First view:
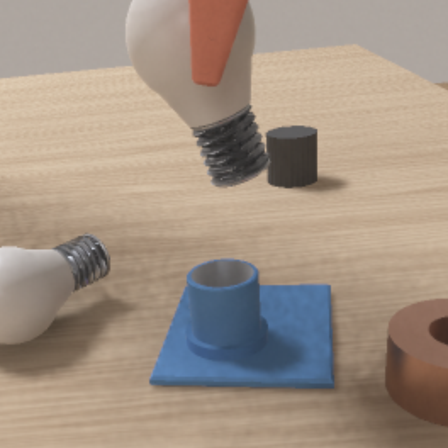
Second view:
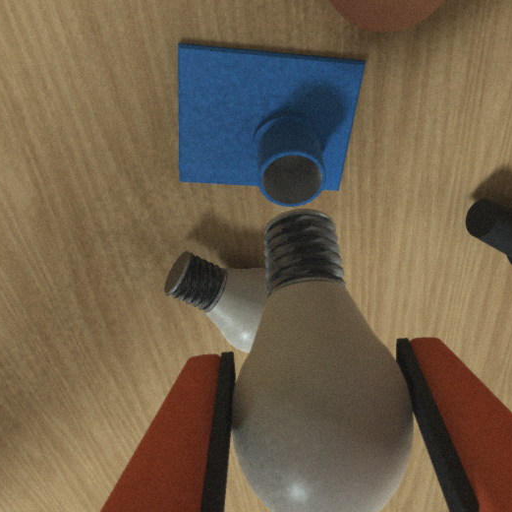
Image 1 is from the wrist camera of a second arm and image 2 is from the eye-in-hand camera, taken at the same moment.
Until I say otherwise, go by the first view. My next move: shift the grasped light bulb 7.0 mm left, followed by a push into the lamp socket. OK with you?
No. Tilt the grasped light bulb's rear end 16 degrees right, pivoting on its leading end. Then make that move, and push it straight in.
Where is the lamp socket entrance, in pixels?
[222, 273]
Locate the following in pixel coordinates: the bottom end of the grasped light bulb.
[241, 173]
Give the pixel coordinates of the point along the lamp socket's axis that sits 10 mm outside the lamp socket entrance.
[219, 240]
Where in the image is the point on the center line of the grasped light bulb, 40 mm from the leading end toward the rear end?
[184, 19]
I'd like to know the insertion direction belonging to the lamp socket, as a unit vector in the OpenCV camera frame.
[0.09, 0.87, 0.48]
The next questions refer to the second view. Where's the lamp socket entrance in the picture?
[292, 180]
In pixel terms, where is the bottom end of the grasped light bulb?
[299, 227]
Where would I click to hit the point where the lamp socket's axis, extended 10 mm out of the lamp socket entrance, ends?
[294, 201]
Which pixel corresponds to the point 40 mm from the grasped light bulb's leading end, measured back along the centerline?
[324, 435]
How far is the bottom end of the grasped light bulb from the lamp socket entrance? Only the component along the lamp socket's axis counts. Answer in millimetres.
28.6 mm
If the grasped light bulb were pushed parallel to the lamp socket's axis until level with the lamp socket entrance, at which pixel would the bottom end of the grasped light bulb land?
[291, 160]
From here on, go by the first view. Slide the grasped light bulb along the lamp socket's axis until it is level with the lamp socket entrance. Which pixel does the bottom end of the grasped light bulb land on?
[246, 271]
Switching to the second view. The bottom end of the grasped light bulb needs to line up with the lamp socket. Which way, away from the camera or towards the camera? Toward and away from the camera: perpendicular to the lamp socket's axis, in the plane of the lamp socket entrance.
away
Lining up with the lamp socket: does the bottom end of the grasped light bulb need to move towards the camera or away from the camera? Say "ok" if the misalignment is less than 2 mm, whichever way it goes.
away
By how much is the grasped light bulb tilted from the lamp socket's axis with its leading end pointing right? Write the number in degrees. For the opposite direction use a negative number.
0
